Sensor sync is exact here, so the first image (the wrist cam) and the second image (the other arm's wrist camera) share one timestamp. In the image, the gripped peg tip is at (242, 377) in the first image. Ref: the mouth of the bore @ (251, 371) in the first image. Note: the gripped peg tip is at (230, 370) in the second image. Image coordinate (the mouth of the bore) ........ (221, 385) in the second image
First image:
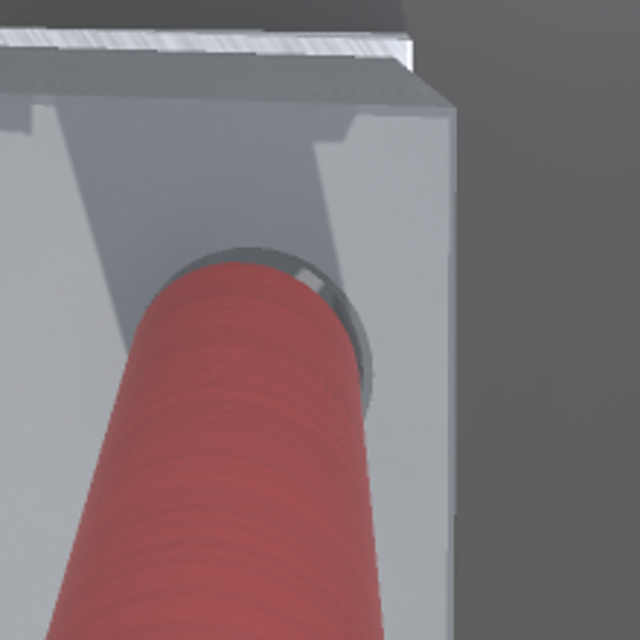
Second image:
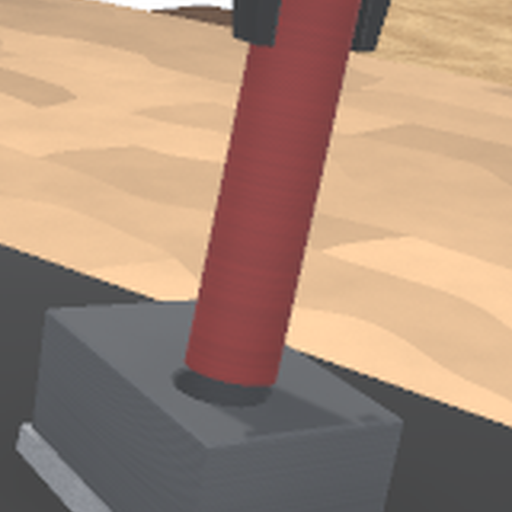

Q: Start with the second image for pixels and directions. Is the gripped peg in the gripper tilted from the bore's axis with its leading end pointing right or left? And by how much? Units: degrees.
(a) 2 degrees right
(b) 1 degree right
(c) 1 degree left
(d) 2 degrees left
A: d
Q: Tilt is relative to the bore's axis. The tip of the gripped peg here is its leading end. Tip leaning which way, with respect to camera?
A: Toward the camera.
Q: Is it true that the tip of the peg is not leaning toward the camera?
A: No
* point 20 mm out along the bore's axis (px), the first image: (268, 464)
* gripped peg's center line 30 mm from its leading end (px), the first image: (224, 569)
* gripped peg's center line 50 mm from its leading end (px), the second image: (275, 160)
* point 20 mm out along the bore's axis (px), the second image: (234, 306)
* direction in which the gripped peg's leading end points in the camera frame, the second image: [-0.19, 0.96, 0.20]
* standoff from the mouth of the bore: 4.1 mm
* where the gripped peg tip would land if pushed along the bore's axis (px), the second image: (227, 386)
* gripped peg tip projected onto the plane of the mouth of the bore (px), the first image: (239, 360)
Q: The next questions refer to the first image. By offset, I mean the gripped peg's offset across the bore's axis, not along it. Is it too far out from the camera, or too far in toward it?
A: Too far in toward the camera, 1.2 mm.
